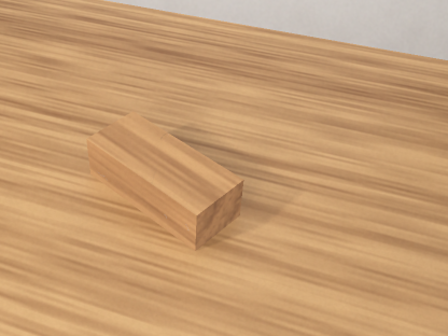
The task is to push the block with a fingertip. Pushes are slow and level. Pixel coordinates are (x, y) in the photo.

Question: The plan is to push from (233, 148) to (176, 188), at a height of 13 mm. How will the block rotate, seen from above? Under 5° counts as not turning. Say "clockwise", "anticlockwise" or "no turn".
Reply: clockwise
